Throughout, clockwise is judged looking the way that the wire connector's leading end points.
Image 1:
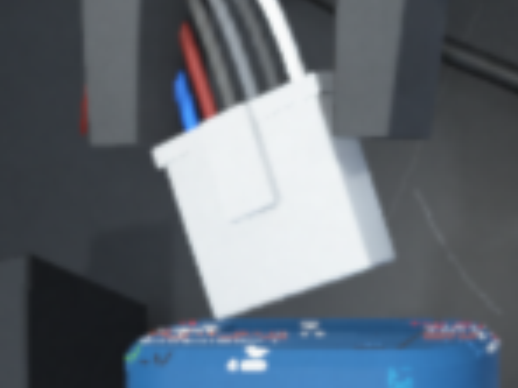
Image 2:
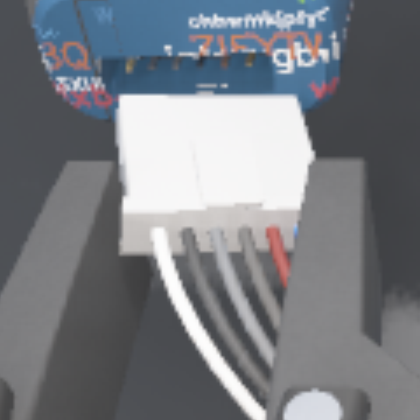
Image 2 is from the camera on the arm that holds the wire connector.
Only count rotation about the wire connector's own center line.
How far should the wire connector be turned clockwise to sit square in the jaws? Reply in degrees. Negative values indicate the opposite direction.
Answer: -17

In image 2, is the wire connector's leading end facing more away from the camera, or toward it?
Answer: Away
